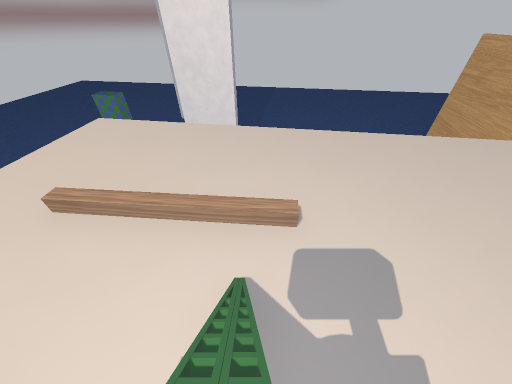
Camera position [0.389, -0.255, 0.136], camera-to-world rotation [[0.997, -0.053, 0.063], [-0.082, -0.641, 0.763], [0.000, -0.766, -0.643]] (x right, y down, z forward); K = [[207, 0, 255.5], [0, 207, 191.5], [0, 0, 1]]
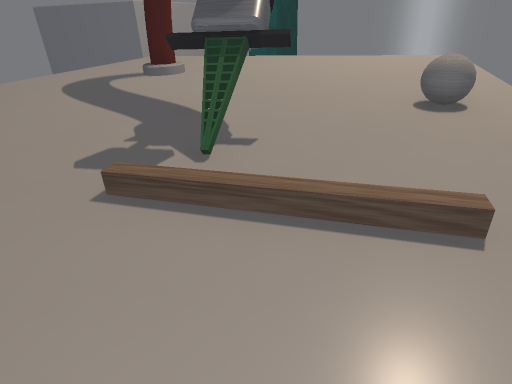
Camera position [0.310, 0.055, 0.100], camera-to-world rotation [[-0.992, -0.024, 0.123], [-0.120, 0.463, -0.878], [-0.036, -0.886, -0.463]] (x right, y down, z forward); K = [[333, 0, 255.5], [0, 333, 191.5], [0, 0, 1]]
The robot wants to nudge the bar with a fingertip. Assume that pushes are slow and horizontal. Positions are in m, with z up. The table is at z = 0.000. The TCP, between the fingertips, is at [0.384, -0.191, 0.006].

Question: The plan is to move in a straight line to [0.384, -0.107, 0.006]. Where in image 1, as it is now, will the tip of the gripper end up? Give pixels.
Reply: [237, 197]

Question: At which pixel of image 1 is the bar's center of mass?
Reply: [171, 206]

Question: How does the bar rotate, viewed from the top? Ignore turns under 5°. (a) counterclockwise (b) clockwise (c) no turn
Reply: a
